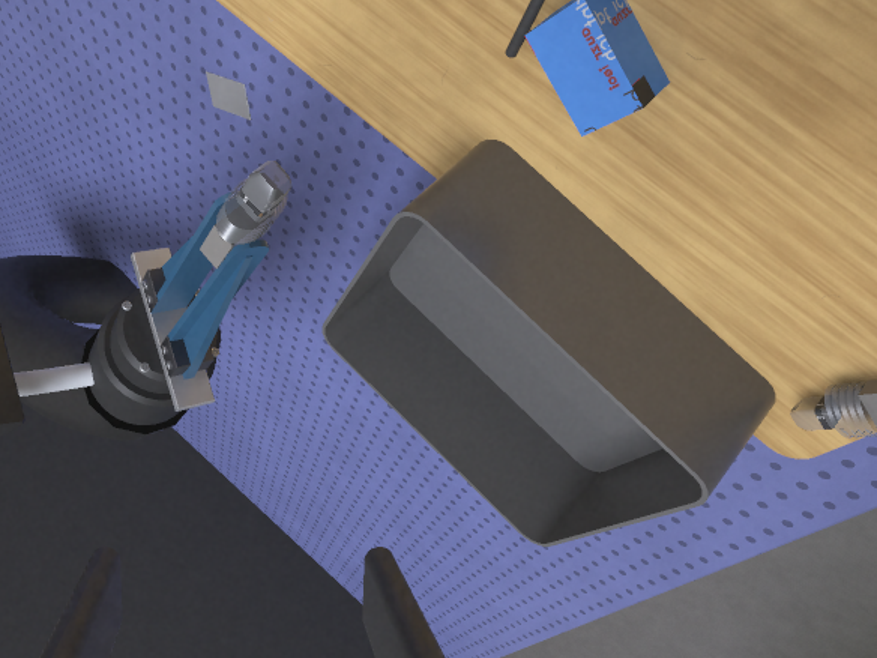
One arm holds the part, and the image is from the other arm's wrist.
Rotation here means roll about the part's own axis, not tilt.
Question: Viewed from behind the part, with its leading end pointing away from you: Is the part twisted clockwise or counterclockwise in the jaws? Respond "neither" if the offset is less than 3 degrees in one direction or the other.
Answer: Clockwise
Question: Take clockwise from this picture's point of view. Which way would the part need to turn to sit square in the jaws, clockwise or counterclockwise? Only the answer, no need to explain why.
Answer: Clockwise
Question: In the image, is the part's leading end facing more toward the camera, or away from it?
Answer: Toward
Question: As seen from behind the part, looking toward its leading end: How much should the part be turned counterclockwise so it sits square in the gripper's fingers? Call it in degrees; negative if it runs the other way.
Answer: 26
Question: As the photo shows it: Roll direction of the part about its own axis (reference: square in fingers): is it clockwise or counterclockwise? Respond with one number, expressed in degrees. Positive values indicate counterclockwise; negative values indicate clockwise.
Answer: 26
